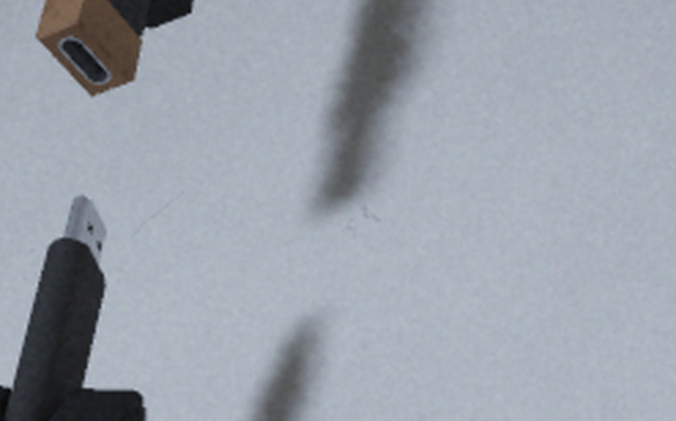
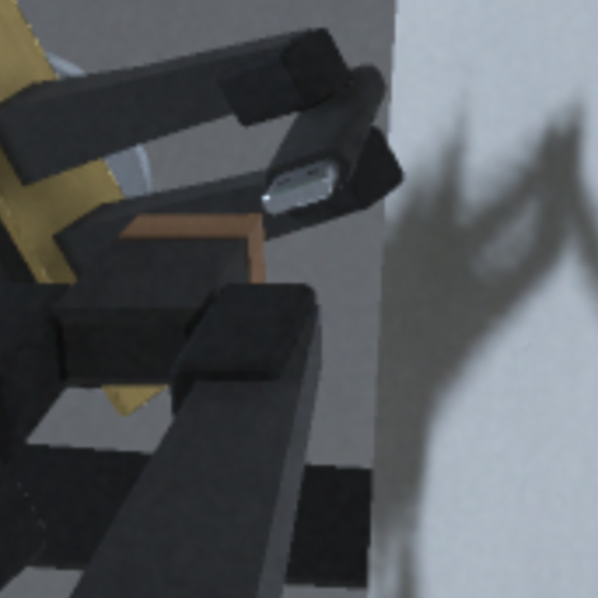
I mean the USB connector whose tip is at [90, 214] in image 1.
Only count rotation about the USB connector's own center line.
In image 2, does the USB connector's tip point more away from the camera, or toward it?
Toward

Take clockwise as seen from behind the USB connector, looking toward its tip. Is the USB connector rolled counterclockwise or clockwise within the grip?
Counterclockwise

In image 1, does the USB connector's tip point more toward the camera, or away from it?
Away
